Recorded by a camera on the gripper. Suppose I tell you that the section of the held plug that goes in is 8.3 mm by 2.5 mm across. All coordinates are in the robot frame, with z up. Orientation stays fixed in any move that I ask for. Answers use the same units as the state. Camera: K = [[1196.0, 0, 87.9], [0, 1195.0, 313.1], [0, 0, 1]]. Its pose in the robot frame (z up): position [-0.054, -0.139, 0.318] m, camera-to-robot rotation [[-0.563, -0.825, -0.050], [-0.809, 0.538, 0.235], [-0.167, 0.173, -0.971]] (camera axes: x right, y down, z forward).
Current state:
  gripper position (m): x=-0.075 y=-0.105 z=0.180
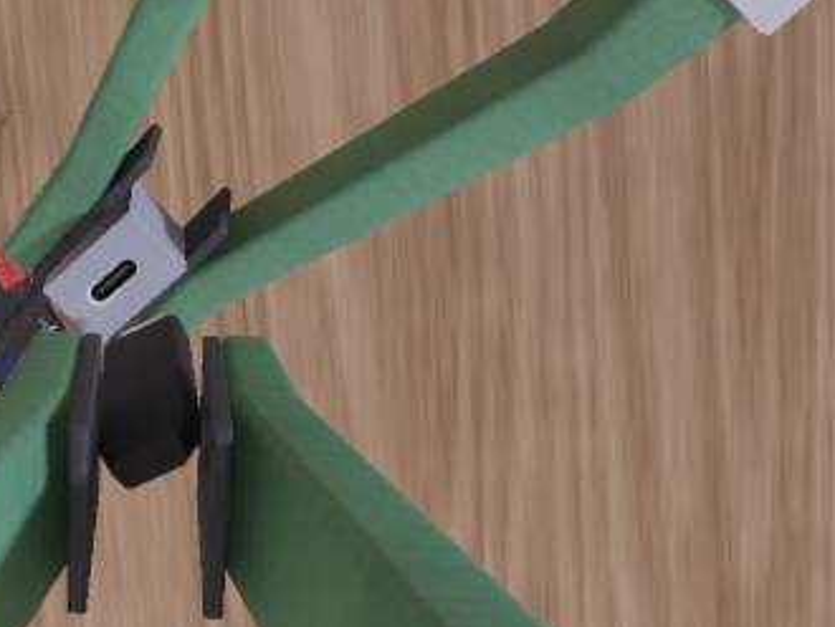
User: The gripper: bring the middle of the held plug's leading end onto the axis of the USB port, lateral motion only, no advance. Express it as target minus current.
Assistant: x=0.007 y=0.001 z=0.001
